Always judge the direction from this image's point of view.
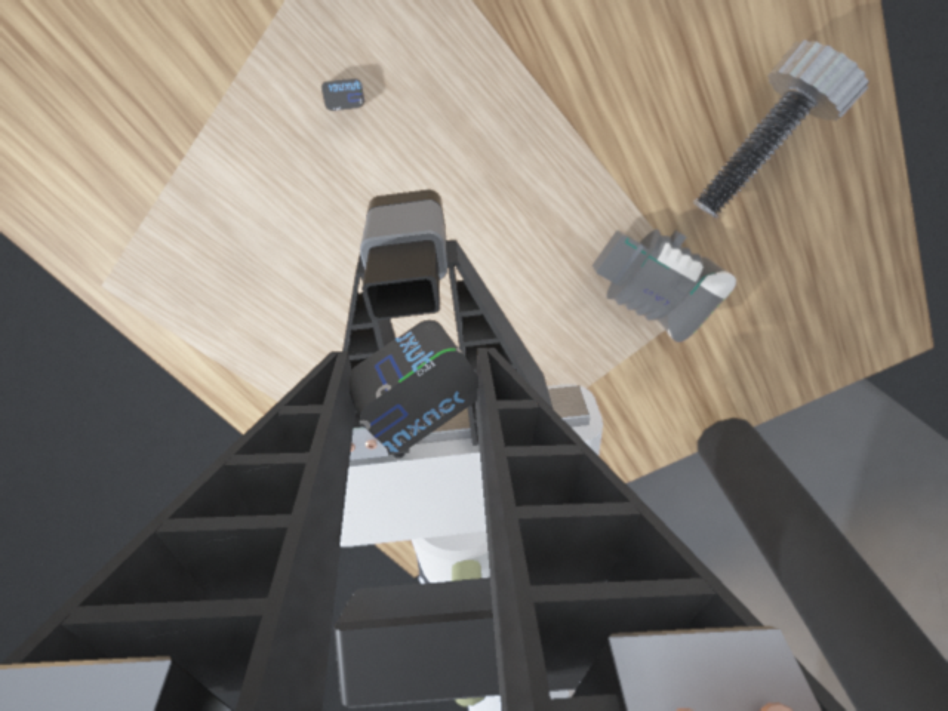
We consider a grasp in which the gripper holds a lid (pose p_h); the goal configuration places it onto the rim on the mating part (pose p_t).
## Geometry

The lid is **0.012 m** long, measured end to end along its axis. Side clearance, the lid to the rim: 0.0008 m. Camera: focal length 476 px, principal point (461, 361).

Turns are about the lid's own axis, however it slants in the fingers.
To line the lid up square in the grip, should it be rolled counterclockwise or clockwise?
clockwise
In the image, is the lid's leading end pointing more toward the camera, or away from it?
away
